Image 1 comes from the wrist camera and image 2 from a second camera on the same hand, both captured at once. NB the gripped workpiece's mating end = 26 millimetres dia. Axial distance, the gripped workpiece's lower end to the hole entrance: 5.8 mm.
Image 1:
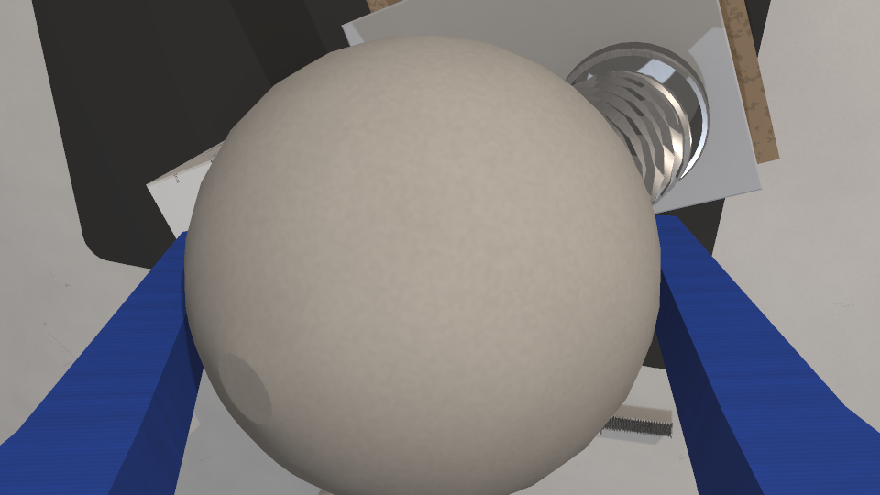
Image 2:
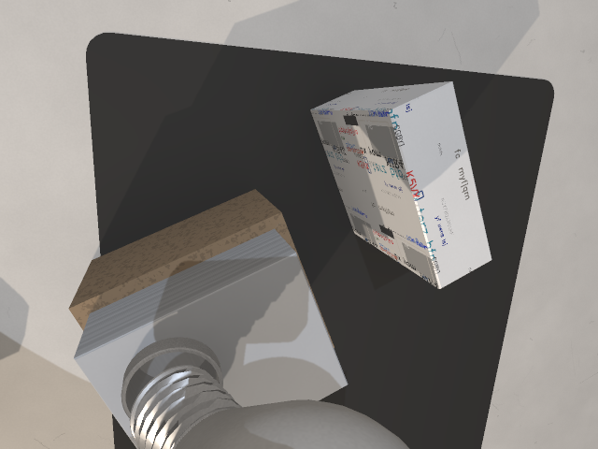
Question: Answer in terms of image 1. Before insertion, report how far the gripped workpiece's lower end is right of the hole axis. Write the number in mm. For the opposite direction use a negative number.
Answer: 0
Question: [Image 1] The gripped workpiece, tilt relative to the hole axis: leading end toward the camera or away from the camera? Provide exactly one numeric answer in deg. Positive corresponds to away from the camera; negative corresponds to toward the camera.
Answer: -5
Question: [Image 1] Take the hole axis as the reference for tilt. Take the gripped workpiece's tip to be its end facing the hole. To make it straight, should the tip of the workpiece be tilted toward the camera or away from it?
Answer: The tip should be tilted 5° away from the camera.
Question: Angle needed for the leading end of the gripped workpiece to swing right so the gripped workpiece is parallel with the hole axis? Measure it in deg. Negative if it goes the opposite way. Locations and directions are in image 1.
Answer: -21
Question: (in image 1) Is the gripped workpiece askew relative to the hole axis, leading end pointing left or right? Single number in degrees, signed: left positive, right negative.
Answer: -21
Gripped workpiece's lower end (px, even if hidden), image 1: [627, 136]
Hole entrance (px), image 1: [627, 127]
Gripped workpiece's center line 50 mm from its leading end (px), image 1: [469, 240]
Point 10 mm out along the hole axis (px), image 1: [623, 143]
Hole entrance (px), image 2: [174, 391]
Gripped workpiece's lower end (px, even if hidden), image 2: [173, 404]
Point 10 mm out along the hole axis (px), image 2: [174, 414]
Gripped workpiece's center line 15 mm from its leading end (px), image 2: [195, 434]
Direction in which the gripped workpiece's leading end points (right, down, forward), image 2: [-0.63, -0.18, 0.76]
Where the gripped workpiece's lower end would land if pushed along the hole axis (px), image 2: [172, 392]
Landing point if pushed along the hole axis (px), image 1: [629, 127]
